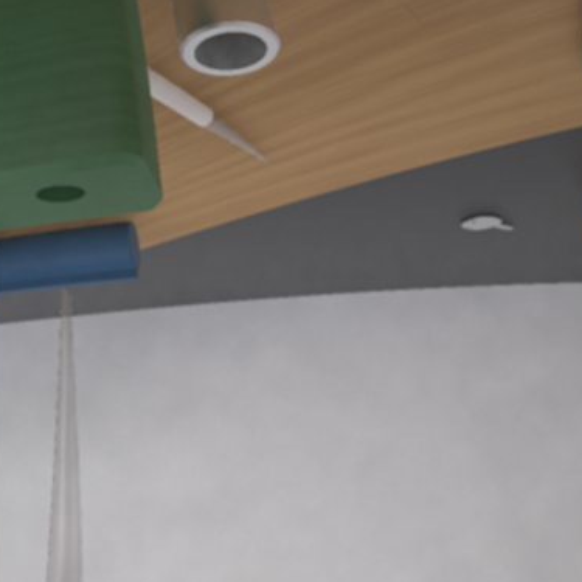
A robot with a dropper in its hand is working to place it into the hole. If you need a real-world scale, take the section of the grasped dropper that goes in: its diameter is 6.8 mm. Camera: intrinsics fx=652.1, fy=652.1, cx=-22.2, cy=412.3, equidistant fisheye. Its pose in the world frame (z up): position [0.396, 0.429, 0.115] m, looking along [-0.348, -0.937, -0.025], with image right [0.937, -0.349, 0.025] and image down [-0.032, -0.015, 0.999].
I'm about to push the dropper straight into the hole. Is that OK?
Yes. It's lined up and straight, so guide it straight in.
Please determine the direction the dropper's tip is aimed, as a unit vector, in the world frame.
[0.03, 0.02, -1.00]
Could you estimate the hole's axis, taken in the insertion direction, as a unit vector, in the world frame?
[0.00, 0.00, -1.00]
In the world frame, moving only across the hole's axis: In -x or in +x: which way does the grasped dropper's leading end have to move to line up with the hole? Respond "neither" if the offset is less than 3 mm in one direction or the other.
neither
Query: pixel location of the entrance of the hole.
(60,194)
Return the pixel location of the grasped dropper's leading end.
(65,288)
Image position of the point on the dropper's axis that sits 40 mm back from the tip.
(65,522)
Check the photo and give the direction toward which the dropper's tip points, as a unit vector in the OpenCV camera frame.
[0.00, -1.00, 0.00]
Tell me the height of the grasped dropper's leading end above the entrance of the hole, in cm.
1.7 cm
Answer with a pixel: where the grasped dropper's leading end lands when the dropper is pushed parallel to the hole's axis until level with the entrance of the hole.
(60,194)
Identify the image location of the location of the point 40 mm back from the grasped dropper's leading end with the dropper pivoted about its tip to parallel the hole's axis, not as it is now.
(72,523)
